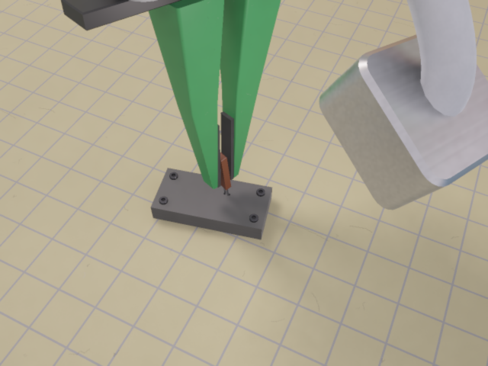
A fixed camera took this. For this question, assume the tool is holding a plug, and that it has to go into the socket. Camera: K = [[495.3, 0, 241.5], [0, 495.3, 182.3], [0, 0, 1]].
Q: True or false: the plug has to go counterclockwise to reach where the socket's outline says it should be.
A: True.
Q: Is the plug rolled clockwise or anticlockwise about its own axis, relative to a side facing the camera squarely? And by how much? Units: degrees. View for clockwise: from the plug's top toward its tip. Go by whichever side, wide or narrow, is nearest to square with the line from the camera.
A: Unclear from this view: probably between 12° anticlockwise and 58° anticlockwise. I'd look again from closer, or from another side.
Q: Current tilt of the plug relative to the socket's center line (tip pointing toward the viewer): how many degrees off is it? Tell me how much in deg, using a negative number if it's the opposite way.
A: -2
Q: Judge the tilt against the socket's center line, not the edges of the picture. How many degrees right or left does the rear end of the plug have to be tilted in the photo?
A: 5° right.
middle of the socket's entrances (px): (226, 194)
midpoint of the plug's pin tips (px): (226, 193)
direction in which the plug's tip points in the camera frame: [0.08, 0.60, 0.80]
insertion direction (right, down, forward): [-0.01, 0.63, 0.78]
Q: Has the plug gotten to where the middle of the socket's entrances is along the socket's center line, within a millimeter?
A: yes
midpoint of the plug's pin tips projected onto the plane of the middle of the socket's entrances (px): (226, 193)
